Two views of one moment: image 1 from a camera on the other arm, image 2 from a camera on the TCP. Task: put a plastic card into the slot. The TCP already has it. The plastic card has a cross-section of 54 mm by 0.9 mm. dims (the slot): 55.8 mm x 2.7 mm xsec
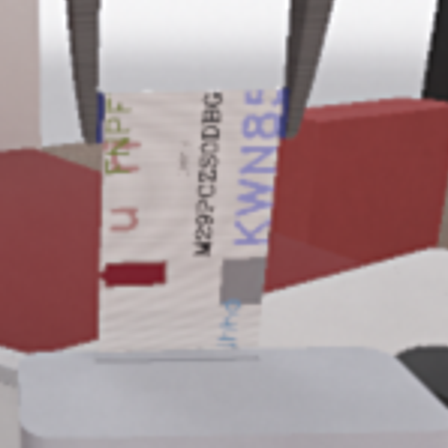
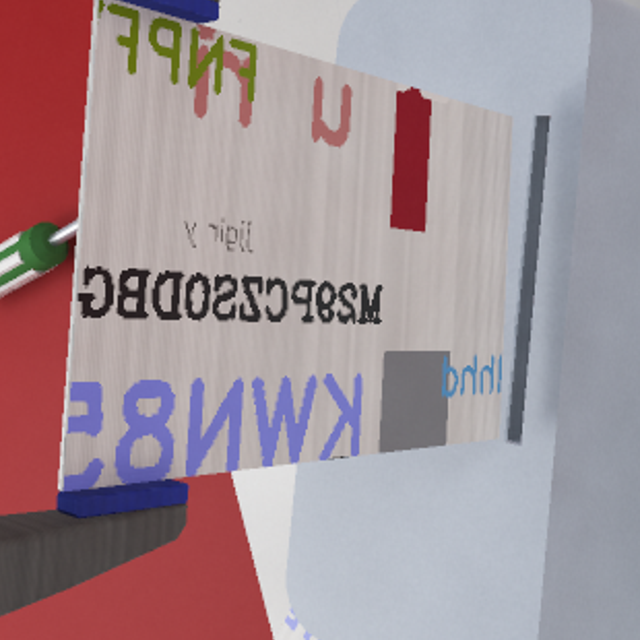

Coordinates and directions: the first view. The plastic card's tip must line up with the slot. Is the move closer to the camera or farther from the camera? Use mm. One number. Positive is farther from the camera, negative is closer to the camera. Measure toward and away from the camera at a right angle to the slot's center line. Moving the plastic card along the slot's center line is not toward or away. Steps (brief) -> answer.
The first view: leading end at [178, 349], slot at [176, 359]
The second view: leading end at [504, 275], slot at [527, 277]
Let g be the gap along the axis, d the offset away from the first view's camera, and s the offset to the right in the first view
s ≈ 0.4 mm
In the first view it looks 3.4 mm out along the axis: 0.9 g + 0.44 d = 3.4
In the second view it looks 3.8 mm out along the axis: 0.51 g - 0.84 d + 0.2 s = 3.8
Solving: g = 4.6 mm, d = -1.6 mm
=> +1.6
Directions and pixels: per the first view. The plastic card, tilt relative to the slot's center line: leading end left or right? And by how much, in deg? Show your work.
Leading end at [178, 349]
50 mm back along its center line: [187, 206]
If it were straight, that would be at [187, 206]
The difference has a component of 0.0 px right
At about 3.24 px/mm, that's 0.0 / 3.24 = 0.0 mm
Its rear end leans asin(0.0 / 50) = 0° that way
=> 0°
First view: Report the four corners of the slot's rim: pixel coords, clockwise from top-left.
[94, 359], [257, 356], [259, 359], [94, 362]
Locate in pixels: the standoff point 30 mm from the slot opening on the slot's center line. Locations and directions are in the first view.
[181, 277]
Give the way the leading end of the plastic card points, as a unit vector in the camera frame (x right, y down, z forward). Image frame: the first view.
[0.01, 0.94, 0.34]
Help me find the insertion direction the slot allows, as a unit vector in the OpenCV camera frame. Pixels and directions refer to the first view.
[0.01, 0.94, 0.34]
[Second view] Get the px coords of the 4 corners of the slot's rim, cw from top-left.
[535, 115], [549, 115], [519, 443], [506, 440]
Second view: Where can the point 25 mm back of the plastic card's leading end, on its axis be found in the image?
[415, 268]
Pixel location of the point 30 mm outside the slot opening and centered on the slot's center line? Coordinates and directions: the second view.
[422, 268]
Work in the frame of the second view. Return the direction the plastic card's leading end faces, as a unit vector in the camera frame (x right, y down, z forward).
[0.69, 0.10, 0.72]
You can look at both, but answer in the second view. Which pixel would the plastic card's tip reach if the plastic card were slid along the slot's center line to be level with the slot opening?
[519, 277]
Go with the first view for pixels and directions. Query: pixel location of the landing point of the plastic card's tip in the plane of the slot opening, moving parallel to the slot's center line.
[177, 361]
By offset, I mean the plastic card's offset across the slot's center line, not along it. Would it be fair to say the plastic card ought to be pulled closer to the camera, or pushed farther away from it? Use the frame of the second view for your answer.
pulled
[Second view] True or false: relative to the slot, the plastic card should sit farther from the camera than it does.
False
